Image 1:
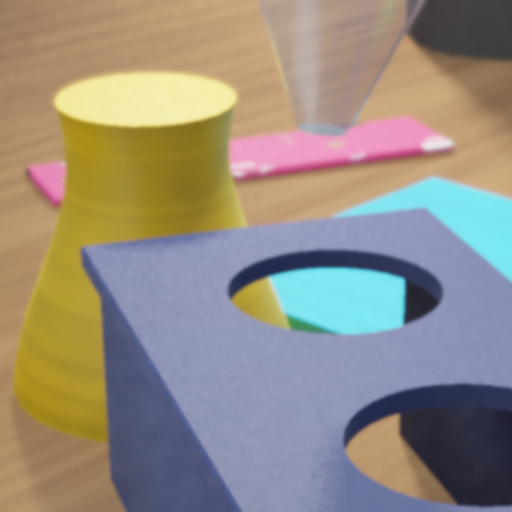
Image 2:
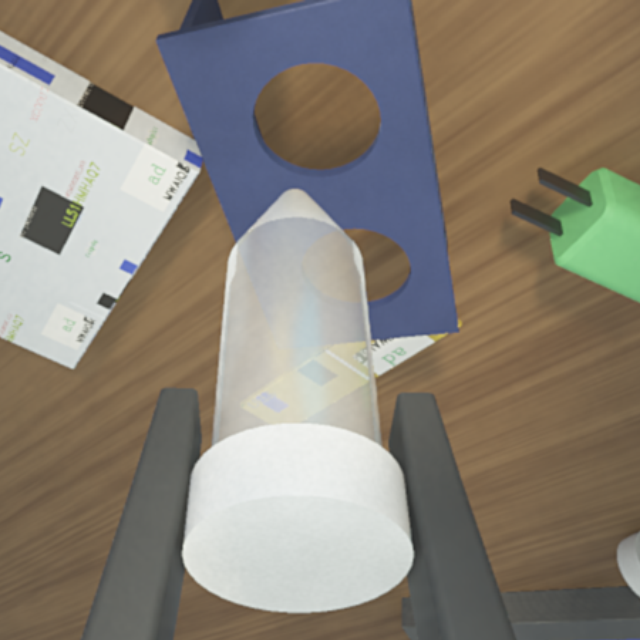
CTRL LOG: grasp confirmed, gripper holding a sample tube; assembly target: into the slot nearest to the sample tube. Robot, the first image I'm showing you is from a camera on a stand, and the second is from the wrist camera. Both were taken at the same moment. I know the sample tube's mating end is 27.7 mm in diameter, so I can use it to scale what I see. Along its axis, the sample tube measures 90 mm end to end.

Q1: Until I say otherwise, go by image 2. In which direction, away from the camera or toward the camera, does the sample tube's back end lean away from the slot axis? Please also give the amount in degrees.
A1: 3° toward
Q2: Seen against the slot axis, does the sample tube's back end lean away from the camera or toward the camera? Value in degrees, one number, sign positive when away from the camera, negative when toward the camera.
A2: -3
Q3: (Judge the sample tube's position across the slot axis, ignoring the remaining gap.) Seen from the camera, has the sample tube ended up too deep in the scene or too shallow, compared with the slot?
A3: Too deep
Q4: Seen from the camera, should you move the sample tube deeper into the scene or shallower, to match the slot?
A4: Shallower
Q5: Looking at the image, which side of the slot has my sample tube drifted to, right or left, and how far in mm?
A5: Left, 2.0 mm
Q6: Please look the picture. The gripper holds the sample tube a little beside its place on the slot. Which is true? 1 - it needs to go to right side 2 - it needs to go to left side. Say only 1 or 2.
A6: 1
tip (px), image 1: [322, 130]
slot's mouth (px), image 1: [335, 289]
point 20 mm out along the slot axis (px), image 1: [337, 157]
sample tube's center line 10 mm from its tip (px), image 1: [330, 56]
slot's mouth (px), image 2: [316, 123]
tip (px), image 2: [294, 202]
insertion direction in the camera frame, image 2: [0.13, -0.73, 0.67]
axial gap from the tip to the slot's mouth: 25.4 mm
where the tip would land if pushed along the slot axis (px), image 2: [305, 139]
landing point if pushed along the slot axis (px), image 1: [320, 302]
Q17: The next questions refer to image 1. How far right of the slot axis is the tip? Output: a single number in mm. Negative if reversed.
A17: -2.2
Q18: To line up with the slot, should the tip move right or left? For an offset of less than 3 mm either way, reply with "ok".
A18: ok
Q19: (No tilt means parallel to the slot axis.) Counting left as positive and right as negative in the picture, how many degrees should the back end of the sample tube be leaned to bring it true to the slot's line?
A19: 6°
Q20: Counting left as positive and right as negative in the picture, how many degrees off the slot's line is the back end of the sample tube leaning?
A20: -6°
